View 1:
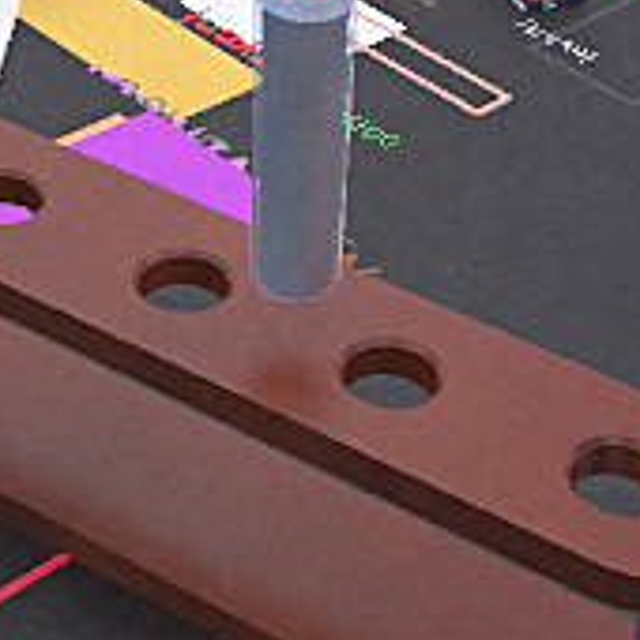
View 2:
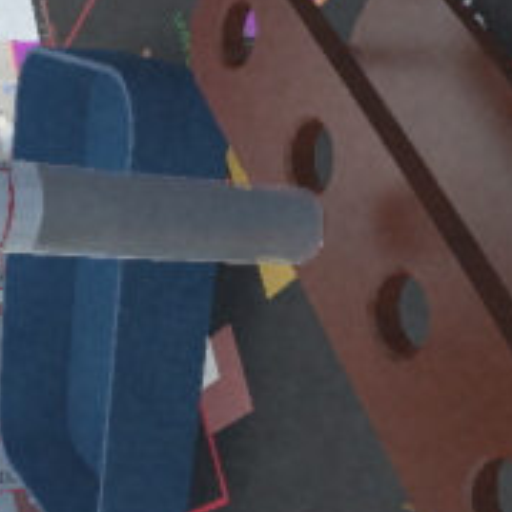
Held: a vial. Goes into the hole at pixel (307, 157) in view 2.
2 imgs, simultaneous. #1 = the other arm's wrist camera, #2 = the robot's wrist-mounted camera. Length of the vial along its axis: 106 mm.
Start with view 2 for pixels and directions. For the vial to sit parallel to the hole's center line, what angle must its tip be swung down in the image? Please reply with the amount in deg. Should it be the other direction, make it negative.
-5
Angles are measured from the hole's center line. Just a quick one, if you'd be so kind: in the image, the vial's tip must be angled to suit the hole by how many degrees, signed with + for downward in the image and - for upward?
-5°
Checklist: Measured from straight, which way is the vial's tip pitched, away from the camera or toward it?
The tip is pitched 4° away from the camera.
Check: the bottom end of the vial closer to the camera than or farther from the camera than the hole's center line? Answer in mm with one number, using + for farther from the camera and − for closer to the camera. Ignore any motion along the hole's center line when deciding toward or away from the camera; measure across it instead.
-12.2
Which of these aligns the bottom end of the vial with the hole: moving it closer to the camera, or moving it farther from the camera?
Farther
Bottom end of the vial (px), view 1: [295, 278]
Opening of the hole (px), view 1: [391, 372]
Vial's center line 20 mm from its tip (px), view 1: [299, 179]
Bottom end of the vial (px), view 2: [303, 226]
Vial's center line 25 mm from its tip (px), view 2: [182, 218]
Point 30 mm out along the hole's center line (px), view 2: [169, 158]
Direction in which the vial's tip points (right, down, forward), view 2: [0.87, 0.11, 0.49]
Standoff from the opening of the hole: 10.2 mm
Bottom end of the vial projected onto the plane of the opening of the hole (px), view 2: [348, 223]
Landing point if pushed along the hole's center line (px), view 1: [290, 330]
